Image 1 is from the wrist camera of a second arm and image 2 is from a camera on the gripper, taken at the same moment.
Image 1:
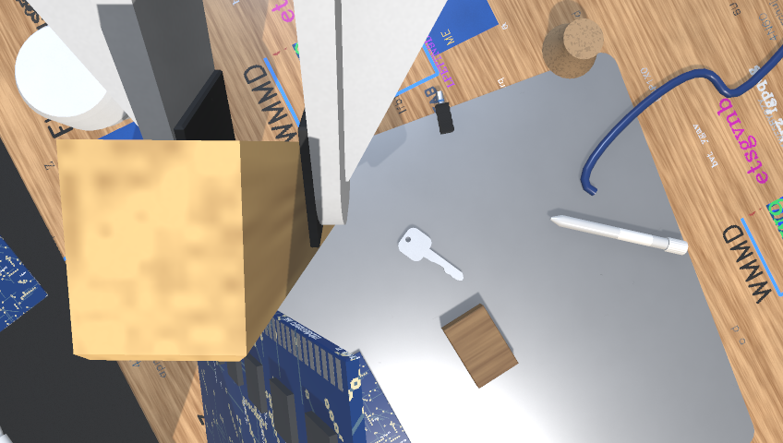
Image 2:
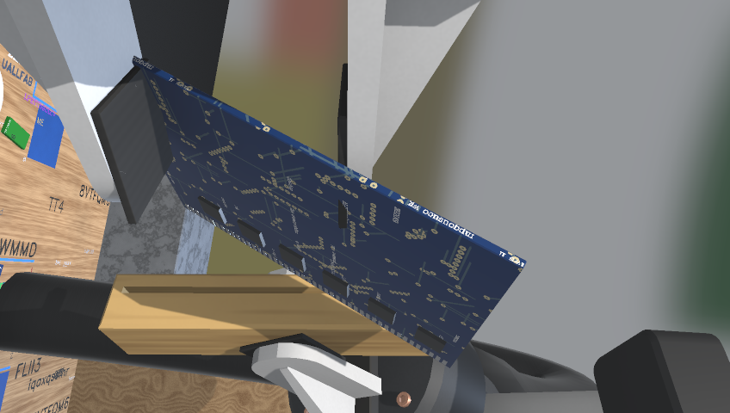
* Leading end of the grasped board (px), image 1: (236,288)
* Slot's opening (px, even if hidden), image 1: (256,257)
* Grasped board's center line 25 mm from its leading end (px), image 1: (250,418)
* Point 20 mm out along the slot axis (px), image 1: (259,353)
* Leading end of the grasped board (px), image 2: (308,279)
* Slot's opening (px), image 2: (279,290)
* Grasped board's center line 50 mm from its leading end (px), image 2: (289,187)
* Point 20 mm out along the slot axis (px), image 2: (267,256)
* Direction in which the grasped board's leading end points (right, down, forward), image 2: [-0.02, 0.51, 0.86]
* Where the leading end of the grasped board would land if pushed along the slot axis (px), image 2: (309,285)
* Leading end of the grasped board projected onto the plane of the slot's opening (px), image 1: (235,268)
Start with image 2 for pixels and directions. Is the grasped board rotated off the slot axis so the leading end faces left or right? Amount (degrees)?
Left, 0.3°
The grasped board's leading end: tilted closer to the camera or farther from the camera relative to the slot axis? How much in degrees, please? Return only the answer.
Farther, 5.5°
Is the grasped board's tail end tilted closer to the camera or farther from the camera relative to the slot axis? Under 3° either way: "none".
Closer
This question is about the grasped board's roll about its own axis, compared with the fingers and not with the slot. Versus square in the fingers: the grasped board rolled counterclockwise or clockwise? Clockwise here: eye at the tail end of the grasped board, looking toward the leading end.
Clockwise
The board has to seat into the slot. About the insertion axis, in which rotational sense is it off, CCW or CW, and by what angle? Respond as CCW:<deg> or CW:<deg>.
CW:31.0
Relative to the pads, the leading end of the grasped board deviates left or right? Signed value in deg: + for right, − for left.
0.0
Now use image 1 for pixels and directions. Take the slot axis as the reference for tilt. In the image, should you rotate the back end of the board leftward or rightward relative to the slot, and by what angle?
Leftward, 4.4°
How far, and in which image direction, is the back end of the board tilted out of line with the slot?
4.4° to the right
